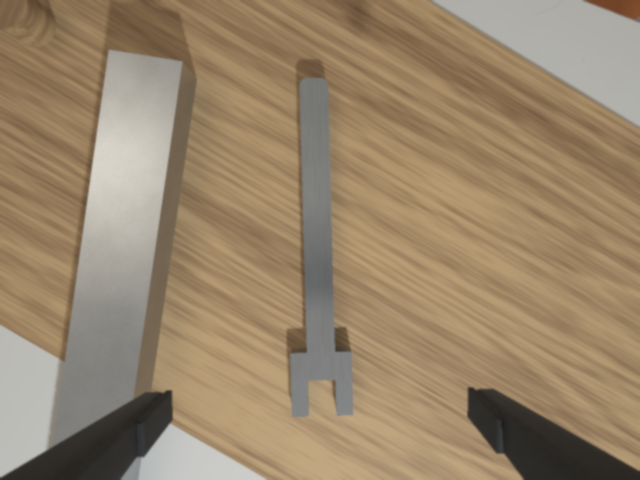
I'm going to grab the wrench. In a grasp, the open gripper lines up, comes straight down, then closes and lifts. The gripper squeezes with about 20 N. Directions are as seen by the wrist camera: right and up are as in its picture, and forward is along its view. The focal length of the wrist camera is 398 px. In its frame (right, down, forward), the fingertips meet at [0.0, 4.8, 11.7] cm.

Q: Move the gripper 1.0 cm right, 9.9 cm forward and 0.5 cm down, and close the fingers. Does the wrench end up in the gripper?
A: Yes.

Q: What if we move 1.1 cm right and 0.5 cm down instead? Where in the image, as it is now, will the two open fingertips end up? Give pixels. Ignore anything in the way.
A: [212, 422] and [505, 419]
